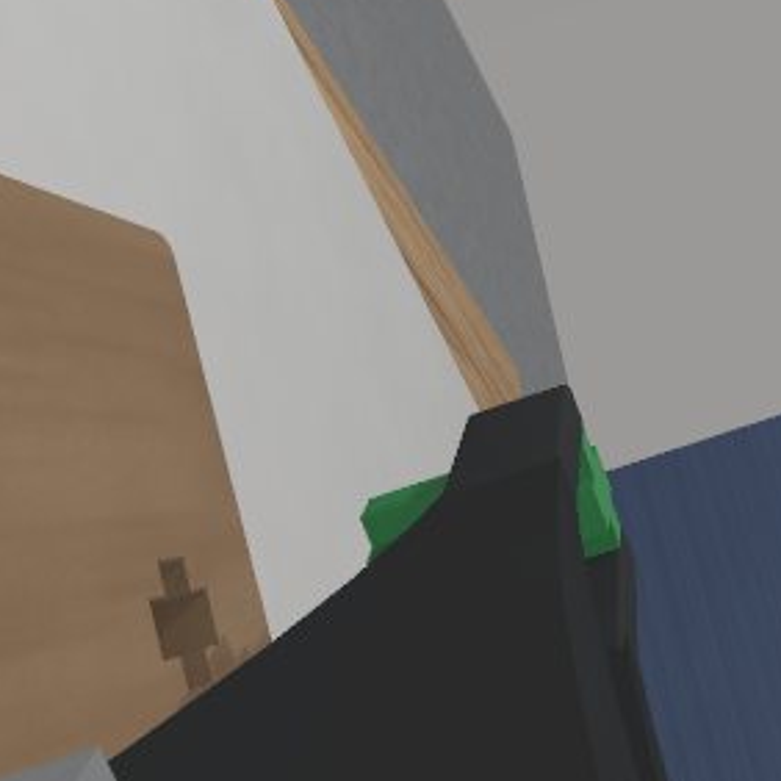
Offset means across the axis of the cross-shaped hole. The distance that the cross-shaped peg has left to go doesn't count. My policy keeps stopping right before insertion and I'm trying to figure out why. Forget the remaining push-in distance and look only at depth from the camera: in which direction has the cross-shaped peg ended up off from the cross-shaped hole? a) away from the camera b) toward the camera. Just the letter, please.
a
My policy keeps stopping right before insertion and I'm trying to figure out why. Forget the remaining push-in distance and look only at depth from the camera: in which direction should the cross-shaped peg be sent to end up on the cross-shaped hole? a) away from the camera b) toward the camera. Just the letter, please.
b
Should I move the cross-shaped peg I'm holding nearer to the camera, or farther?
I should move it nearer.
